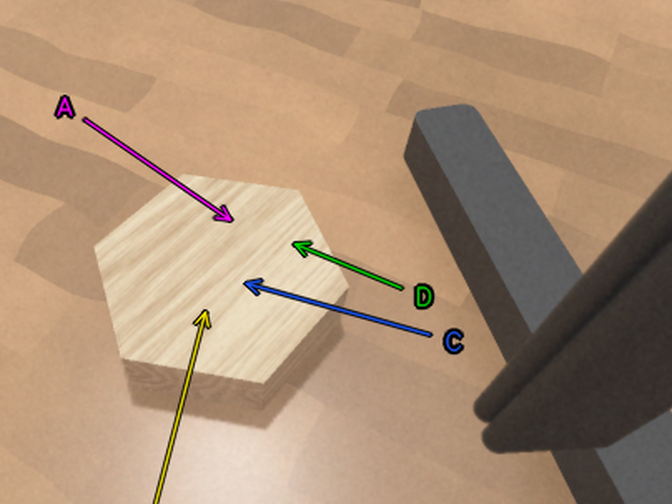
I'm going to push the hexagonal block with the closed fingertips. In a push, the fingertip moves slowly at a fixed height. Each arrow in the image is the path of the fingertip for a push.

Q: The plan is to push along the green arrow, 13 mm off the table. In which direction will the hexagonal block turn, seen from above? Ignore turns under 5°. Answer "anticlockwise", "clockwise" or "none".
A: anticlockwise
